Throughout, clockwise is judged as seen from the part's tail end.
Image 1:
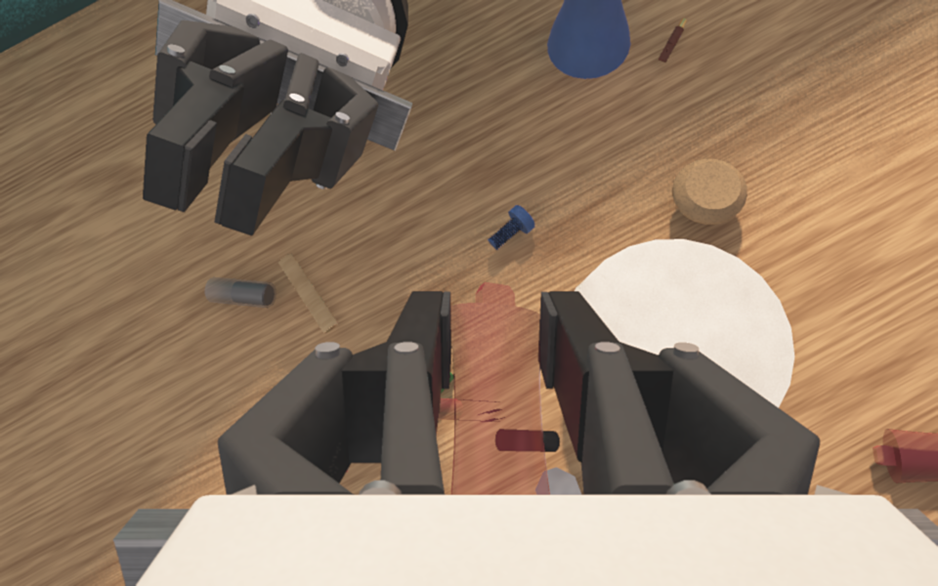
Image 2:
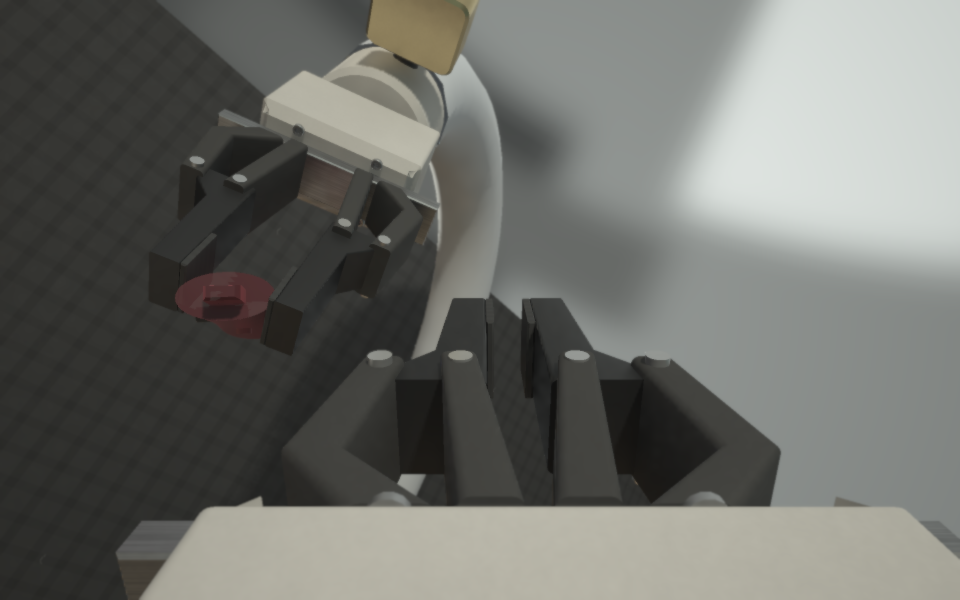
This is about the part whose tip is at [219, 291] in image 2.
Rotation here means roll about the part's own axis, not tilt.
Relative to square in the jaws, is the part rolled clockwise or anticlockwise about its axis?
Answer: clockwise
